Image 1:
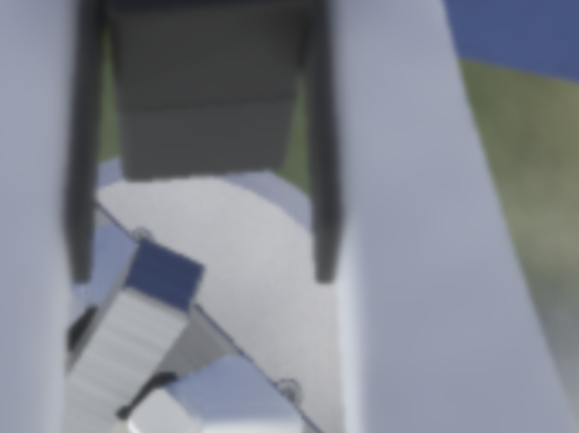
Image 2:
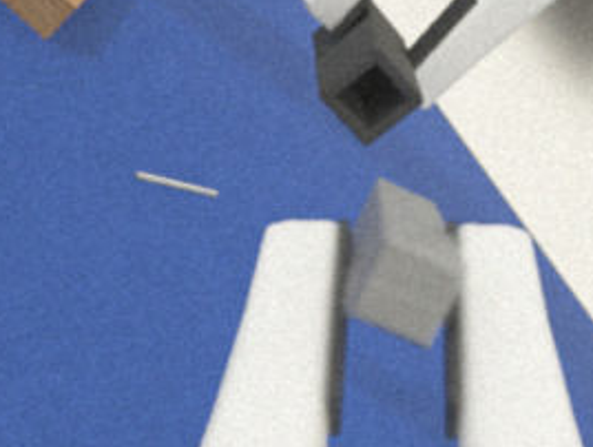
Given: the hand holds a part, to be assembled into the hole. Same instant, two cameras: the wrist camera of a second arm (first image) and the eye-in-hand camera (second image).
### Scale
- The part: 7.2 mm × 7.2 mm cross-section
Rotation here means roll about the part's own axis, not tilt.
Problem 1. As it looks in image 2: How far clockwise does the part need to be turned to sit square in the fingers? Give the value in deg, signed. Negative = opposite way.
-24
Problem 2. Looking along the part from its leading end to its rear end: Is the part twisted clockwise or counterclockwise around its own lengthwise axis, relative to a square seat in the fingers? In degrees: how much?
Counterclockwise, 24°
